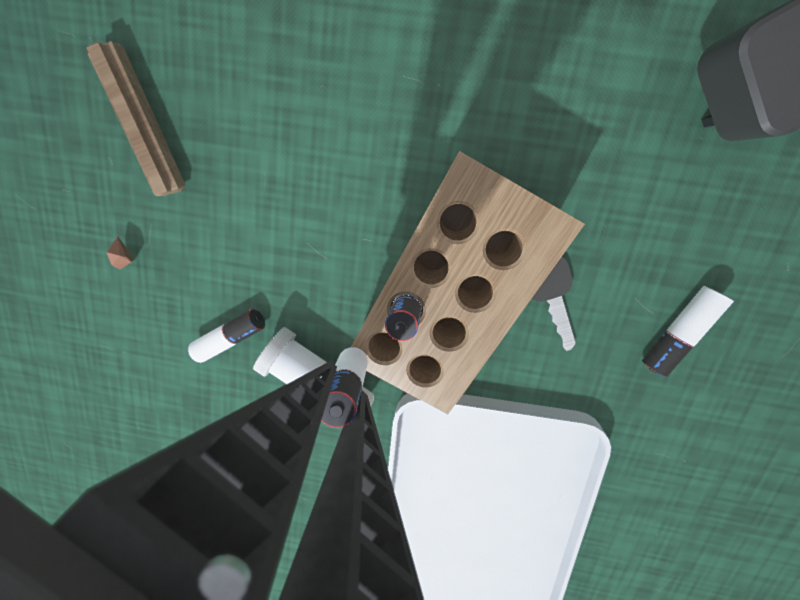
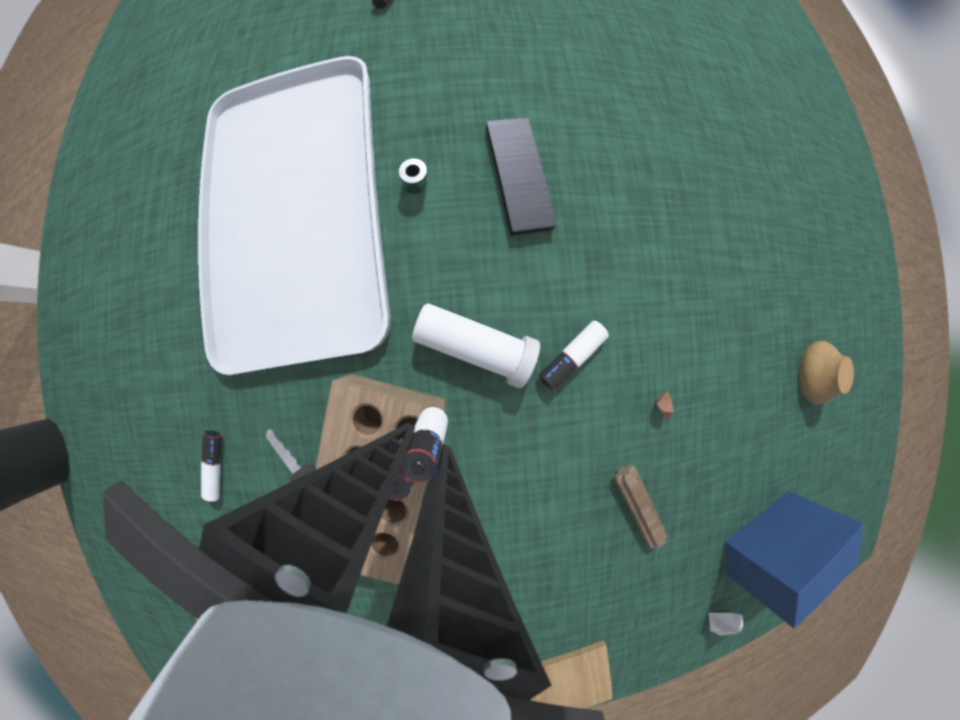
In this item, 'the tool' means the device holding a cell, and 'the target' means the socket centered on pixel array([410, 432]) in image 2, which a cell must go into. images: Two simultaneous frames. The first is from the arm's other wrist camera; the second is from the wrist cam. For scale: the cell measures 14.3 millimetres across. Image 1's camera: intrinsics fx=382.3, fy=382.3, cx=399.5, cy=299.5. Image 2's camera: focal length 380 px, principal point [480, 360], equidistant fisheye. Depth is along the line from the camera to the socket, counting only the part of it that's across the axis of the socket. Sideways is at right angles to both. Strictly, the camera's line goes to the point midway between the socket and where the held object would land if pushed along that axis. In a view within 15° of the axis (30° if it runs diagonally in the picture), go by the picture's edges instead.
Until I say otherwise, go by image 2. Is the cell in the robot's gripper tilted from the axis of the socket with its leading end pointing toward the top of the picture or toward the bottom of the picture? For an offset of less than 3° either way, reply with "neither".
up
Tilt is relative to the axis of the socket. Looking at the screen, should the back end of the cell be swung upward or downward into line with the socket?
upward
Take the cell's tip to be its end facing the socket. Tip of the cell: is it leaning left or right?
Right.
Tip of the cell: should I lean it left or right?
Left.
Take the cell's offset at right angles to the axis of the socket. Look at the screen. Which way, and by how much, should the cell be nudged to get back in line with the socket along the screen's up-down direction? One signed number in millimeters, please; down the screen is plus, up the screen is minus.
+7.6 mm
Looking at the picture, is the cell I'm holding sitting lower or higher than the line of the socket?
higher
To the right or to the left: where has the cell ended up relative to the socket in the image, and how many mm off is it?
To the right, 12.5 mm
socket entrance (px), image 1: [383, 348]
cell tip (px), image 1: [353, 361]
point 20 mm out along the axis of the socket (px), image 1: [376, 367]
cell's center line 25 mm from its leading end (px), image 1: [346, 381]
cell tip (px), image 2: [433, 420]
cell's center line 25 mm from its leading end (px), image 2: [426, 440]
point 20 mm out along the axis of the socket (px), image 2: [406, 442]
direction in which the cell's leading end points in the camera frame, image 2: [0.00, -0.19, 0.98]
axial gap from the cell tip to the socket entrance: 6.7 mm
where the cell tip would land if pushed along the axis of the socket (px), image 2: [433, 418]
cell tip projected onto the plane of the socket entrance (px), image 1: [356, 355]
